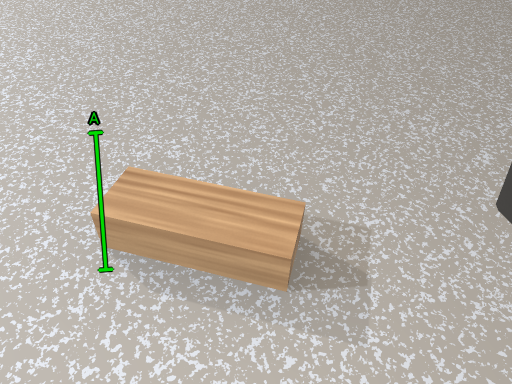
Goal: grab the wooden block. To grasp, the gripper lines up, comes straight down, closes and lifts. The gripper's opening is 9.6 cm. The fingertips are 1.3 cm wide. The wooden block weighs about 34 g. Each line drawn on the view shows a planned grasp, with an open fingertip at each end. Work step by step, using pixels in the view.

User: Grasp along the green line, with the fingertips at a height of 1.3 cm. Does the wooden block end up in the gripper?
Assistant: Open fingertips: (95, 132) and (105, 269)
Way in: clear.
The fingers overlap it by 0.8 cm from their tips.
They only catch its edge, so the first finger pushes it aside.
Answer: No
